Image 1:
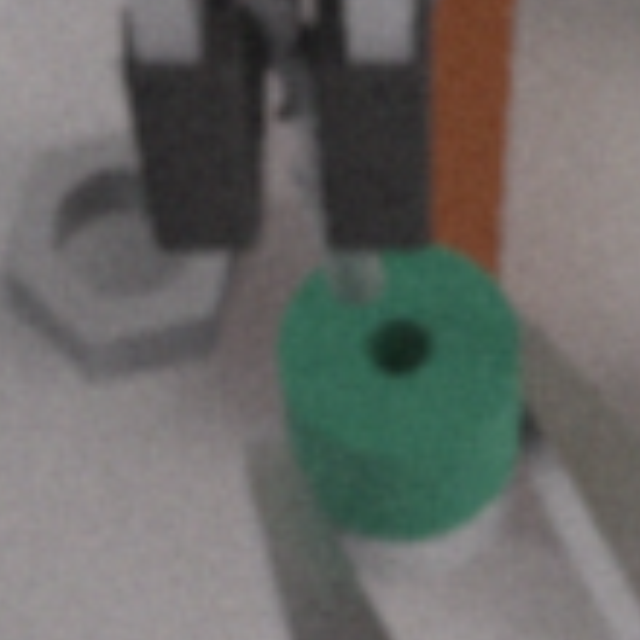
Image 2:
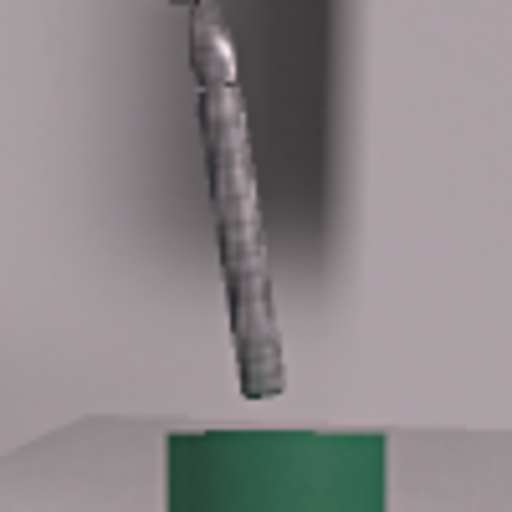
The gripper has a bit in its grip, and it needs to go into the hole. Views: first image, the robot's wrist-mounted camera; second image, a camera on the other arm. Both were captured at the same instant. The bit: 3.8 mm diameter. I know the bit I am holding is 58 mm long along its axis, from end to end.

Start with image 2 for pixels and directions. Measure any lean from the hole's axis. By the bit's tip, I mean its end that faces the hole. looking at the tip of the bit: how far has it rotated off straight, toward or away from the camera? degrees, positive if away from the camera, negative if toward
+9°
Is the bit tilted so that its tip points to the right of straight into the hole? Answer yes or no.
yes
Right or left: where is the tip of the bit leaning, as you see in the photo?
right
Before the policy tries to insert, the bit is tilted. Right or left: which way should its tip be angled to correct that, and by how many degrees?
Left, 9 degrees
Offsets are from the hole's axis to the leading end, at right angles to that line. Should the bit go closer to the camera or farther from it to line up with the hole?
Closer
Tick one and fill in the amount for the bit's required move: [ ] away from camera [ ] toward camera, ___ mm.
Toward camera, 4 mm
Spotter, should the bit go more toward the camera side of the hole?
Yes
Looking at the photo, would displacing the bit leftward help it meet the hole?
No
